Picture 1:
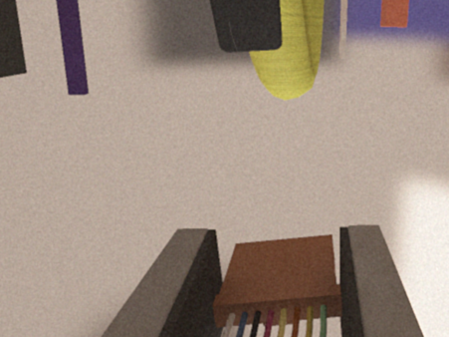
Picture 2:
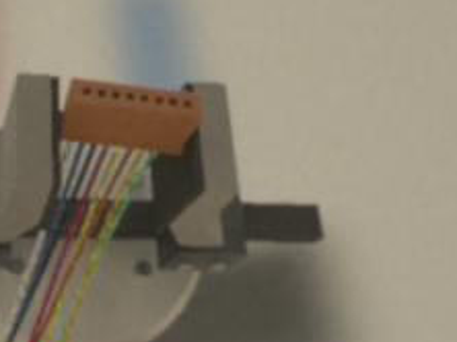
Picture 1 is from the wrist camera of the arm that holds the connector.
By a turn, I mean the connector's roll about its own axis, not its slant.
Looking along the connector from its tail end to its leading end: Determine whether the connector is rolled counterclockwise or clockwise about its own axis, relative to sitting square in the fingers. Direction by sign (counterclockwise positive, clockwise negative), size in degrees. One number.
5

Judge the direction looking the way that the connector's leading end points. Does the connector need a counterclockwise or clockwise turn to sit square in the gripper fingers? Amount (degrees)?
5 deg clockwise

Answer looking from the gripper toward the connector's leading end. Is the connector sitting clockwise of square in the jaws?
no
